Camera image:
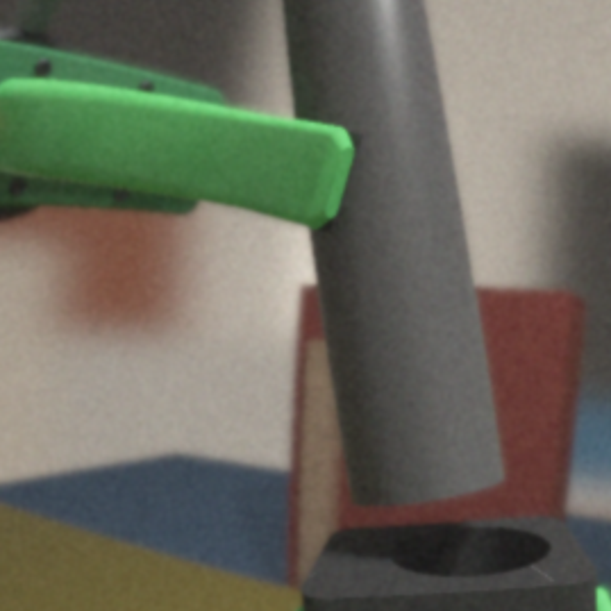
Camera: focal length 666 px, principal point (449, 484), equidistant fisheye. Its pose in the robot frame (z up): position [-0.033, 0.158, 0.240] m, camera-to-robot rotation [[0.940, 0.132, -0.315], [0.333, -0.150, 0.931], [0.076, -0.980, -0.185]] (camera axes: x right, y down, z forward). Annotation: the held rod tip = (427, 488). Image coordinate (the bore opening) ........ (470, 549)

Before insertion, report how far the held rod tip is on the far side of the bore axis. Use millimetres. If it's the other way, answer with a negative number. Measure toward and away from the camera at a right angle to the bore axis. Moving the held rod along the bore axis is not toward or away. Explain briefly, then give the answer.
Tip at (427, 488), bore at (470, 549)
Gap along the axis ≈ 9.1 mm
Pushed straight in, it lands at (431, 539)
Its miss has a component of 11.5 px away from the camera
Scale that way ≈ 1.74 px/mm
Offset = 11.5 / 1.74 = 6.6 mm
Final answer: 6.6
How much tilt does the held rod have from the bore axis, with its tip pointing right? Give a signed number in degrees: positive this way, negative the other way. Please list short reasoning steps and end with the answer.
Tip at (427, 488)
50 mm back along its center line: (382, 202)
If it were straight, that would be at (409, 194)
The difference has a component of 28.5 px left
At about 5.93 px/mm, that's 28.5 / 5.93 = 4.8 mm
Its back end leans asin(4.8 / 50) = 6° that way, so its tip points right
Final answer: 6
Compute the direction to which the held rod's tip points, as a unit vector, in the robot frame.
[0.23, 0.04, -0.97]
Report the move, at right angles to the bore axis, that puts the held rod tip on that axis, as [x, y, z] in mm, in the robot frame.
[8.3, -3.9, 0.7]
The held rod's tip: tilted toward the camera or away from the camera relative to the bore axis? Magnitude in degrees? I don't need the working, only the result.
toward, 4°
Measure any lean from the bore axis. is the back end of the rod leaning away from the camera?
yes
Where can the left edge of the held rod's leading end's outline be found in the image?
(352, 500)
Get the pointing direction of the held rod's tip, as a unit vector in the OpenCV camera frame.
[0.15, 0.98, 0.15]
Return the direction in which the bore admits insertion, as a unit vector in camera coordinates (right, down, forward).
[0.06, 0.98, 0.21]
